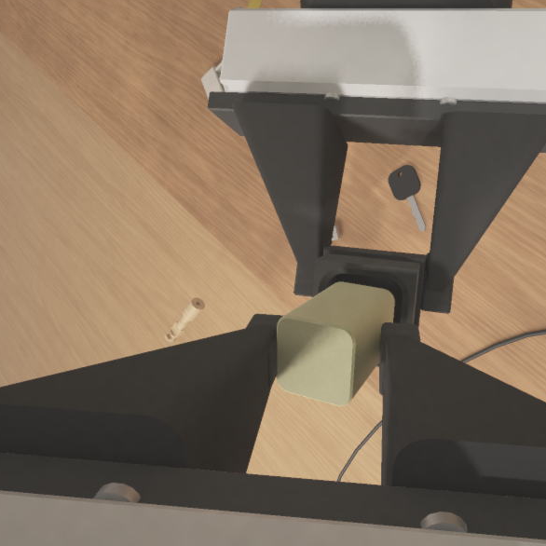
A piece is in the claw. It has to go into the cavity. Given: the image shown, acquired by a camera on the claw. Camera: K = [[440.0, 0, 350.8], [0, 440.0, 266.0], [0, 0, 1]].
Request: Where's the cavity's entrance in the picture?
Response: [361, 315]
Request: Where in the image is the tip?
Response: [361, 316]
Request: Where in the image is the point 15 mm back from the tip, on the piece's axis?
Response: [339, 337]
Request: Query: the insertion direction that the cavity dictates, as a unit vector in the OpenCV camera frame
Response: [0.19, -0.14, 0.97]
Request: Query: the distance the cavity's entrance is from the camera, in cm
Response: 12.0 cm
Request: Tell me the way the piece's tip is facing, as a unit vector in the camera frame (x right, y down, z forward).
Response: [0.36, -0.22, 0.91]
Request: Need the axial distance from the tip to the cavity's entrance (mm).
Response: 2.7 mm
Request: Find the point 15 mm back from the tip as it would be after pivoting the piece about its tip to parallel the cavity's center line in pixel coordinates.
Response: [349, 332]
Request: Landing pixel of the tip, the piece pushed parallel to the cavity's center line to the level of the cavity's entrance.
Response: [362, 314]
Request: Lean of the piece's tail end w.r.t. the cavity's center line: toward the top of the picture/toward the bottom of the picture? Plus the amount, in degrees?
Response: Down, 5 degrees
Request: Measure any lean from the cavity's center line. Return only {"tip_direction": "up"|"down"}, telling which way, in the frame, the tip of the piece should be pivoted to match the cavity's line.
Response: {"tip_direction": "down"}
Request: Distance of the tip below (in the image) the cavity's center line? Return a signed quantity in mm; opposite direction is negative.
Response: -0.2
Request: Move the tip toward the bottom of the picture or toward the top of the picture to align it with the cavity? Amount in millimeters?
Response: Down, 0.2 mm
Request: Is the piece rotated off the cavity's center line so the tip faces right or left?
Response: Right
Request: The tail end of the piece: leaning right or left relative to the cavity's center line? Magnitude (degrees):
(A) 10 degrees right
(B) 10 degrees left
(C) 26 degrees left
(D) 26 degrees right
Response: B
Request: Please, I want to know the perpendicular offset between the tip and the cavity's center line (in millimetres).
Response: 0.5 mm
